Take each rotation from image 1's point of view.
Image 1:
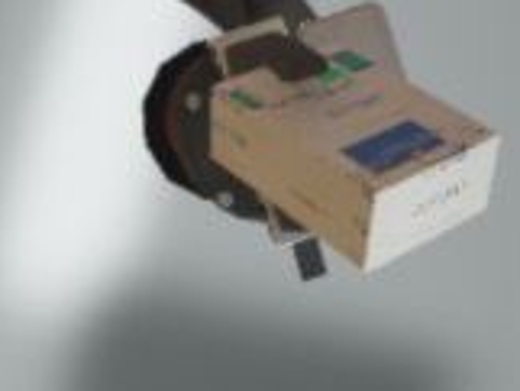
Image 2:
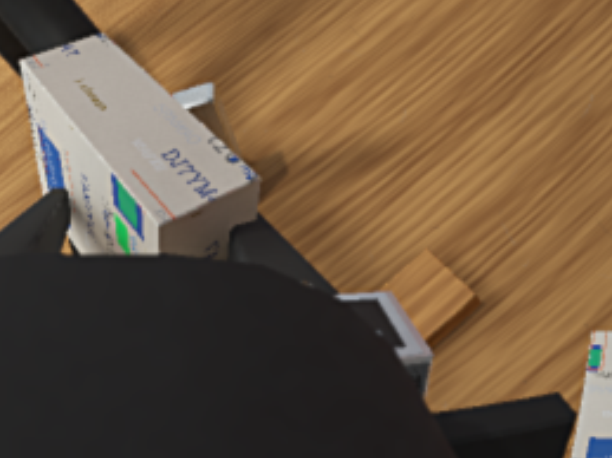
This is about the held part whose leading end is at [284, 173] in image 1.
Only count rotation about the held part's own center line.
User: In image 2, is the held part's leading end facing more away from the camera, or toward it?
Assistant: Away
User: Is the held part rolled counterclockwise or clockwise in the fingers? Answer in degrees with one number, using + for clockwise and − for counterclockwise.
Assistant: 32
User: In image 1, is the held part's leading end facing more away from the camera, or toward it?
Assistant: Toward
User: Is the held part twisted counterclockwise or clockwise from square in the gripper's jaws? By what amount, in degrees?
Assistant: 32° clockwise
